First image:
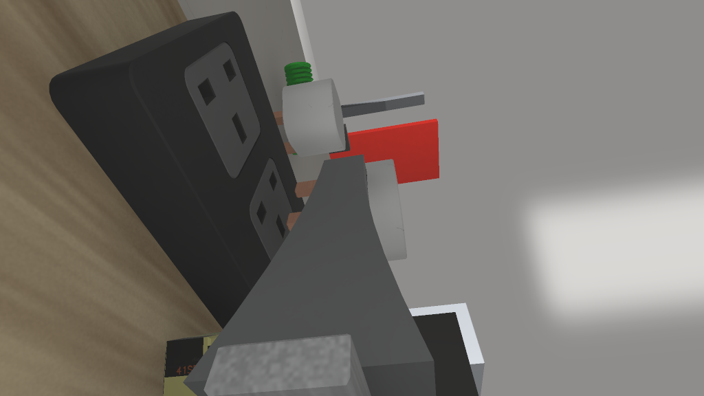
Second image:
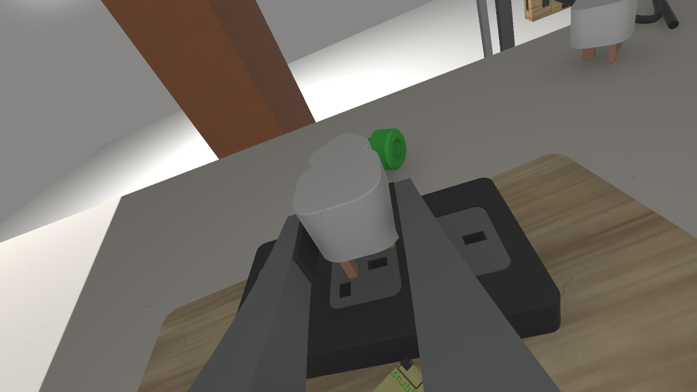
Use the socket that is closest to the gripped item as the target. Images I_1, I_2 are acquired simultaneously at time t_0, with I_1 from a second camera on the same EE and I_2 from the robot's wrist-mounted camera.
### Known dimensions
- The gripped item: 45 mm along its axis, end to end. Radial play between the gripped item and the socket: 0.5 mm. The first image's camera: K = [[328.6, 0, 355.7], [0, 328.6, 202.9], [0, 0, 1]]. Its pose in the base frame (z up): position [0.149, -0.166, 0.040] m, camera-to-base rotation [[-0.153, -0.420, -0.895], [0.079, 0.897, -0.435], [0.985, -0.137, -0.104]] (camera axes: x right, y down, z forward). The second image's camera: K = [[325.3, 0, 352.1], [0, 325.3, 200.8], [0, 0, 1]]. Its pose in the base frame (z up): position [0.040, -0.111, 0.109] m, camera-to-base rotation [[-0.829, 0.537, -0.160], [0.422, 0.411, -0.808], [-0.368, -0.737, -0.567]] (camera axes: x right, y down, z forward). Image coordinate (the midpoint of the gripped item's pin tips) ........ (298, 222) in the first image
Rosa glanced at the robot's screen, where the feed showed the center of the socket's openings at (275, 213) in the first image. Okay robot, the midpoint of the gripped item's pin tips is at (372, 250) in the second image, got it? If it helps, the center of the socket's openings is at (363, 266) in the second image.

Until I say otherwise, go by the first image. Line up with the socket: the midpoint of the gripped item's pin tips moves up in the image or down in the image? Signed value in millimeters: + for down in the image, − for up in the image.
-5.1
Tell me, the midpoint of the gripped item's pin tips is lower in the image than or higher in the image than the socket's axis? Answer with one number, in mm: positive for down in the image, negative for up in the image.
5.1
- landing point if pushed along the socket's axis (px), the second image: (377, 260)
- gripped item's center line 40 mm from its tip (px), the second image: (339, 187)
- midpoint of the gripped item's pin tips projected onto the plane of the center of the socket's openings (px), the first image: (281, 224)
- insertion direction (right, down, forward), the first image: [-0.99, 0.14, 0.10]
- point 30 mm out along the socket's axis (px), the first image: (344, 203)
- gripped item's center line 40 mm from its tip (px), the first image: (389, 209)
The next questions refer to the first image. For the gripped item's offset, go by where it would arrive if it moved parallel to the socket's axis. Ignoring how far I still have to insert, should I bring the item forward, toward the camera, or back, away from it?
I should bring it forward.
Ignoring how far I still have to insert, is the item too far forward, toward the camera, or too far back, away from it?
It's too far back.
